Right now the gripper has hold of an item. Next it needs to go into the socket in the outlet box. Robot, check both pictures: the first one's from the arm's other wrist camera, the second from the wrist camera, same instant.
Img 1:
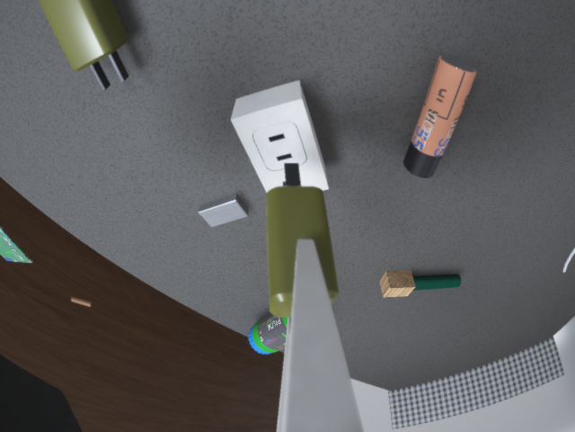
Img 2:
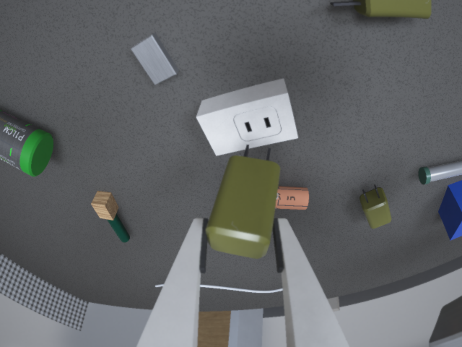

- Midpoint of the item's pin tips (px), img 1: [290, 172]
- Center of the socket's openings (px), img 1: [280, 147]
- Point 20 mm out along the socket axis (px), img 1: [280, 173]
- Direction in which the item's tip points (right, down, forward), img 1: [-0.07, -0.84, 0.53]
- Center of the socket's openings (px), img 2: [257, 124]
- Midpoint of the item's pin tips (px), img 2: [258, 149]
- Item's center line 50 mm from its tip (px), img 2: [241, 223]
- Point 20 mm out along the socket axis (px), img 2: [258, 144]
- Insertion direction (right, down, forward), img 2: [0.07, -0.72, 0.69]
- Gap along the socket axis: 0.0198 m
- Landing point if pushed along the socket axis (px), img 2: [257, 130]
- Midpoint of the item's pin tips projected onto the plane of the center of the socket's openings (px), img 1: [289, 147]
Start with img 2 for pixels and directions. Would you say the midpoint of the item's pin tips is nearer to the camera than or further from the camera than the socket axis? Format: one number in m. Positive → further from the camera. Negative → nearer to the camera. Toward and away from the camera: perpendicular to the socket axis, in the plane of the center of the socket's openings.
+0.0043
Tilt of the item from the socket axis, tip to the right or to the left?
Right
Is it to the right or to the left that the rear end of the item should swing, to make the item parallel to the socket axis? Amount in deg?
Right, 9°
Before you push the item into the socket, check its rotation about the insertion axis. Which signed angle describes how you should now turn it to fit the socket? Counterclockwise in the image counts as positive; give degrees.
+20°
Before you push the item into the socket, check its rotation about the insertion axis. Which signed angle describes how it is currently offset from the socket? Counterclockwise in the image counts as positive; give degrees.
-20°
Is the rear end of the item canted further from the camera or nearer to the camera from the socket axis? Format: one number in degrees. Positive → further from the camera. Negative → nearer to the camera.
+2
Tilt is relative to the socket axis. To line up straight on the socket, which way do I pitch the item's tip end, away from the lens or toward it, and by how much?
Away from the lens, 2°
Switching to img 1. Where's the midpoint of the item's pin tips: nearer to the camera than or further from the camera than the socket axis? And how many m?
Nearer, 0.0001 m
